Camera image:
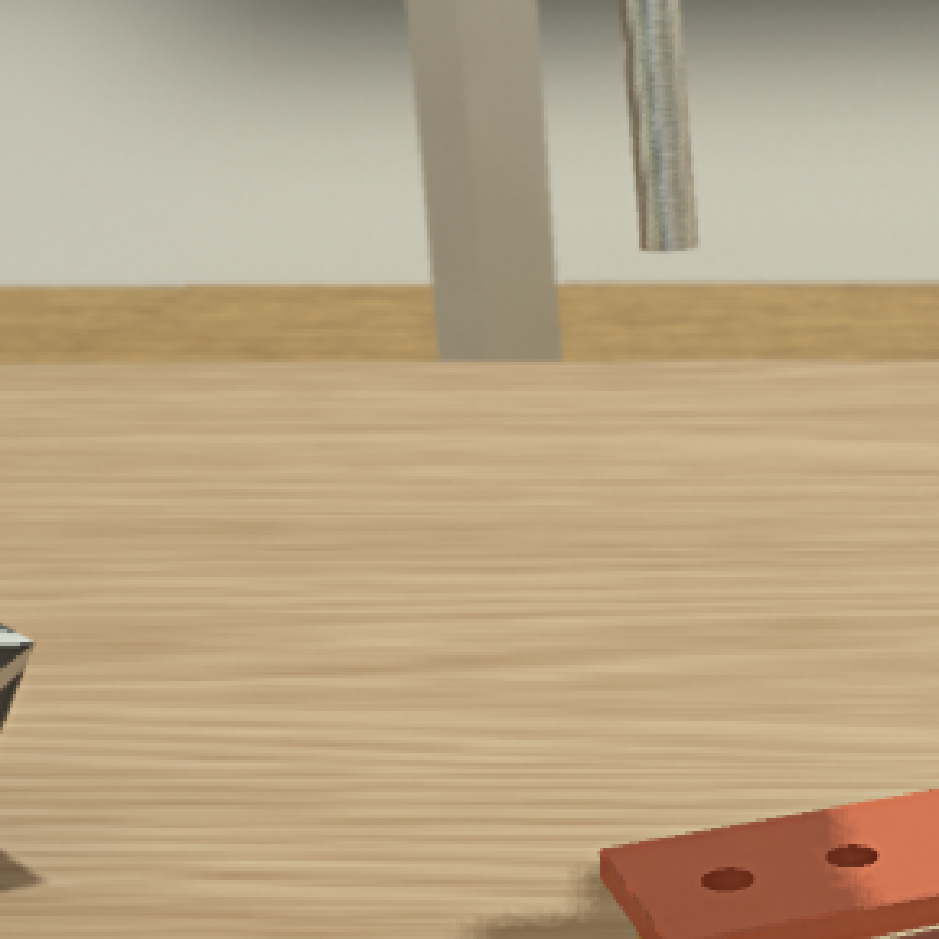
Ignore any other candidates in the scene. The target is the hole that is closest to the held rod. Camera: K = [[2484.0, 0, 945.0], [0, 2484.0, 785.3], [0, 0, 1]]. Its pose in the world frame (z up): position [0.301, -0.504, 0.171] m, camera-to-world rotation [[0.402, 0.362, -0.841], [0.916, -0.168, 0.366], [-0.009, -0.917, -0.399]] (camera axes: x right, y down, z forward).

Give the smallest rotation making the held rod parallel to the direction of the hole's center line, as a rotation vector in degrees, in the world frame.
[-1, 2, 0]

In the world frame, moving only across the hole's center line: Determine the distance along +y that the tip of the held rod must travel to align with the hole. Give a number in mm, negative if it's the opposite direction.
3.3

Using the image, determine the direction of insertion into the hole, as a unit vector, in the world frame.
[0.00, 0.00, -1.00]

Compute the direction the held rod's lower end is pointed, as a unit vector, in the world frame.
[0.04, 0.02, -1.00]

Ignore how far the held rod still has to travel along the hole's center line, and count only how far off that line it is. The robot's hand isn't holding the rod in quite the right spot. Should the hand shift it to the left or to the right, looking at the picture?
It should shift it to the right.
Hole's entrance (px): (728, 879)
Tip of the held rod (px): (669, 247)
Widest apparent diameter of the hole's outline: 55 px
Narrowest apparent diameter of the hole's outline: 24 px
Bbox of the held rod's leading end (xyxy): [639, 242, 698, 252]
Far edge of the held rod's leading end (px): (669, 242)
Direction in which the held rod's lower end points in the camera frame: [0.04, 0.93, 0.37]
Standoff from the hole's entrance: 84.4 mm
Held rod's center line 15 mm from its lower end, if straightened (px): (662, 118)
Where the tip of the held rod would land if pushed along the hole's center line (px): (702, 882)
